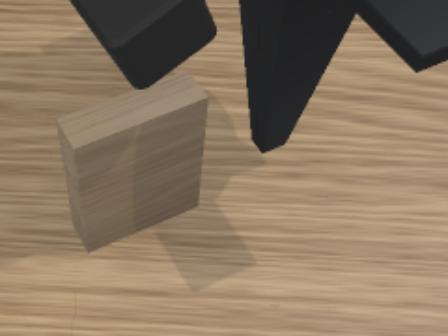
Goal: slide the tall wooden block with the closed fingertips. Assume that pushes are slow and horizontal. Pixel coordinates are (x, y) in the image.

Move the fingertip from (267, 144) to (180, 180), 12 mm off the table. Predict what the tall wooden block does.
It slides along with almost no turn.

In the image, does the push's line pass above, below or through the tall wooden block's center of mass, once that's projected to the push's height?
Through it

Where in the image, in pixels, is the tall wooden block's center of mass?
(134, 167)

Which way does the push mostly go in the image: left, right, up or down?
left
